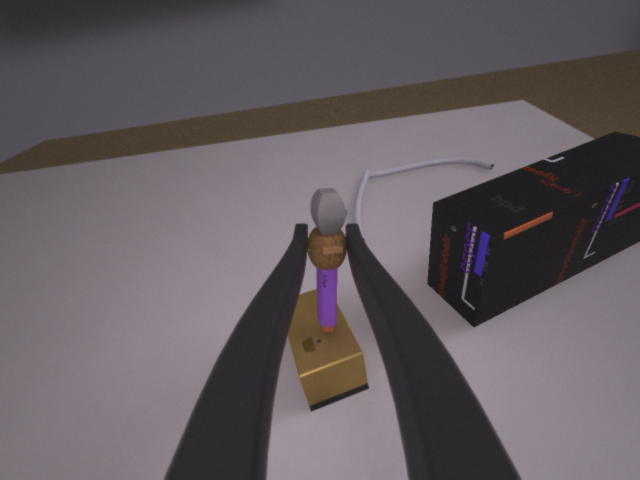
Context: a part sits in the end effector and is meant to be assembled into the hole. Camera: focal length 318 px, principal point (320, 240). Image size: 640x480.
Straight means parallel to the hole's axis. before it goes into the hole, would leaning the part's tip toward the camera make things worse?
yes
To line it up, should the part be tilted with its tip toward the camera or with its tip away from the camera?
Tilt it 7° with its tip away from the camera.
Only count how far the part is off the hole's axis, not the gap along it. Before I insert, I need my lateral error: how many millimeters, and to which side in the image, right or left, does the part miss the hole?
10.6 mm, right
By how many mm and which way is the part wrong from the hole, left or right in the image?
10.6 mm right
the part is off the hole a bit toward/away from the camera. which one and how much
away, 6.4 mm
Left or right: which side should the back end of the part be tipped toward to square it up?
Left
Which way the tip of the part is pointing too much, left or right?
It points too much to the left.
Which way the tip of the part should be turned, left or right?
It should be turned to the right.
